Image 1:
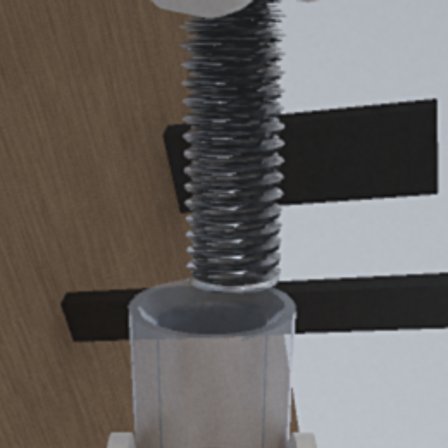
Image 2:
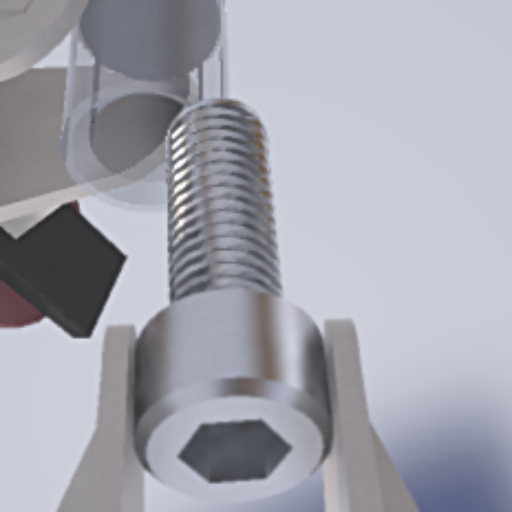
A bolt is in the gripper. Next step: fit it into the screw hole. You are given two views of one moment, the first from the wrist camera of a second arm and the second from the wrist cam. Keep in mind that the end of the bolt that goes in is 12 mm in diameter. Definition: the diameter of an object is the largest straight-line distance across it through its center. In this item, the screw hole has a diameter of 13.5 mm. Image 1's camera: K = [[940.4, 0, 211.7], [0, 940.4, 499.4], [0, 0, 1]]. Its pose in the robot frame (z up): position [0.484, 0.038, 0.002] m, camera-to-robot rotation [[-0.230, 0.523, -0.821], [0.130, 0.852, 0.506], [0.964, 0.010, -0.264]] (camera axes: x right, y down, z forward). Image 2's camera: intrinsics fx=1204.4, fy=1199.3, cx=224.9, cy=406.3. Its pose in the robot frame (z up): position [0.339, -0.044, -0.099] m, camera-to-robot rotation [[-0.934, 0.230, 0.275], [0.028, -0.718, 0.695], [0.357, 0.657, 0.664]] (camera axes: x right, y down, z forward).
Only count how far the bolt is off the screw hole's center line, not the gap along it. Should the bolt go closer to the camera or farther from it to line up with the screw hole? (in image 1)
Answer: Closer
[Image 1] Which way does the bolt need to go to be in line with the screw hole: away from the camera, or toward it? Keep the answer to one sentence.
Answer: It needs to go toward the camera.
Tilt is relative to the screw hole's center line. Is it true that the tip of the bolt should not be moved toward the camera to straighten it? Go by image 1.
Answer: Yes
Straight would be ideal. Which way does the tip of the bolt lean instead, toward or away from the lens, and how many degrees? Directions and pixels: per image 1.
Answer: Toward the lens, 2°
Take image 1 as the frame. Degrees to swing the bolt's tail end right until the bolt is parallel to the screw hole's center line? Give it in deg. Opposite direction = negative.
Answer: 1
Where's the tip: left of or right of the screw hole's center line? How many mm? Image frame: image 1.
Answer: Right, 2.7 mm
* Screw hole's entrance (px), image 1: (212, 306)
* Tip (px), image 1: (234, 280)
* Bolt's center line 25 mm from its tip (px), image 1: (233, 63)
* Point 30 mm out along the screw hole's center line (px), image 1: (212, 26)
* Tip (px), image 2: (216, 136)
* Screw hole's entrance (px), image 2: (146, 150)
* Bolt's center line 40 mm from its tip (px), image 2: (232, 405)
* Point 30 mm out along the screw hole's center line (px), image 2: (140, 346)
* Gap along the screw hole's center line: 0.4 mm
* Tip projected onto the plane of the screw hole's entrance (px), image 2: (216, 134)
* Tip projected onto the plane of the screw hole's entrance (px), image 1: (234, 282)
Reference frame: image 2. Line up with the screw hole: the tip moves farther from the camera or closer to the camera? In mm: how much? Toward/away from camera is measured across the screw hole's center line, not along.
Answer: Farther, 2.5 mm
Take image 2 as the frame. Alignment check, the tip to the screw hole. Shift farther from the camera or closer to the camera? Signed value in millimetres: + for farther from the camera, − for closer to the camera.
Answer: 2.5
